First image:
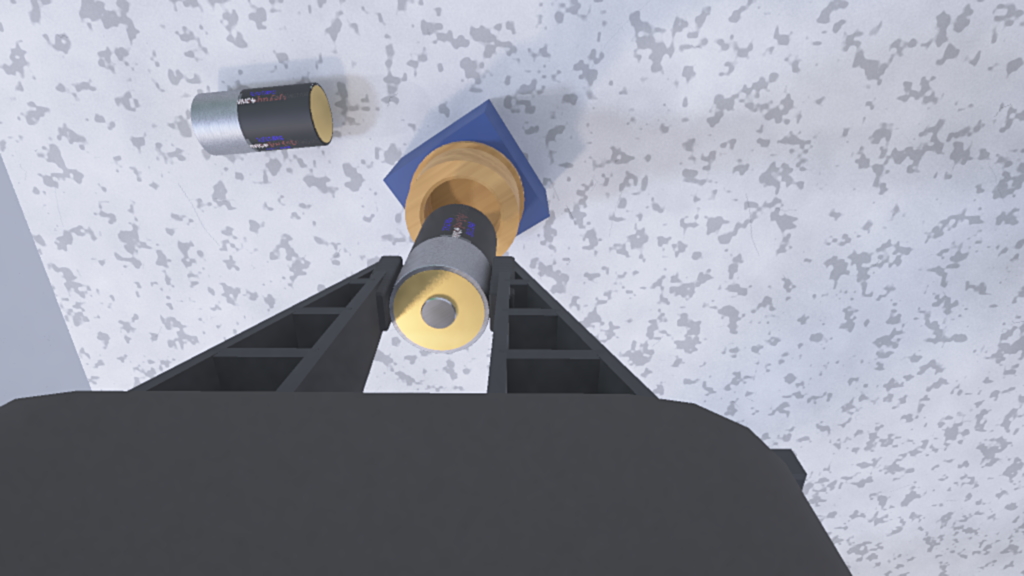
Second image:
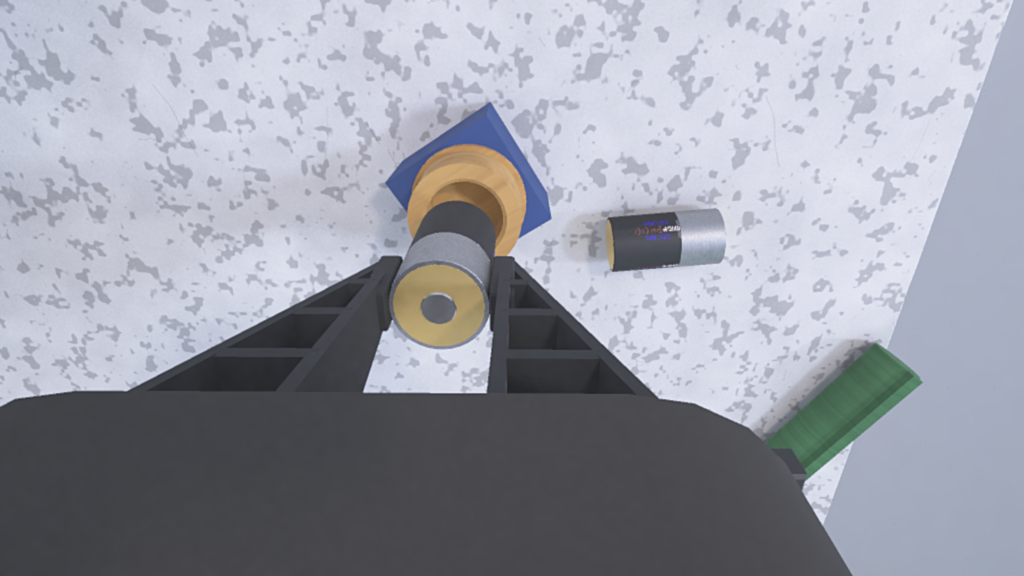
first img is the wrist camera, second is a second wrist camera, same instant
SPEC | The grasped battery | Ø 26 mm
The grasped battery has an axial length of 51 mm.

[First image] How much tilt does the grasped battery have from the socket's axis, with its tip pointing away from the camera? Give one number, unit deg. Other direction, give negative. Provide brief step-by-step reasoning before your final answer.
If it were straight, the grasped battery would be seen about 22° from end-on
It's seen about 22° from end-on
Its back end leans 22 - 22 = 0°
Final answer: 0
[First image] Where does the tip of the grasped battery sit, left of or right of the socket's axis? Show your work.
Tip at x=458, y=240, socket at x=462, y=217
Gap along the axis ≈ 20.7 mm
Pushed straight in, it lands at x=463, y=220
Its miss has a component of 2.5 px right
Scale that way ≈ 2.73 px/mm
Offset = 2.5 / 2.73 = 0.9 mm
Final answer: right
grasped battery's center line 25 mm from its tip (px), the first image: x=450, y=271
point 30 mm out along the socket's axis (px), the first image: x=453, y=248
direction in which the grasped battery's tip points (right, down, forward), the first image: [0.01, -0.44, 0.90]
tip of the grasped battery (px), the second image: x=457, y=237
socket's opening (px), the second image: x=464, y=220
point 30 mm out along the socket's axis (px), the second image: x=456, y=250
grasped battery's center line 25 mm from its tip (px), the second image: x=449, y=267
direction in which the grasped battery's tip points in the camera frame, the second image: [0.01, -0.44, 0.90]
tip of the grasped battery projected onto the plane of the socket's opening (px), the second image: x=462, y=217
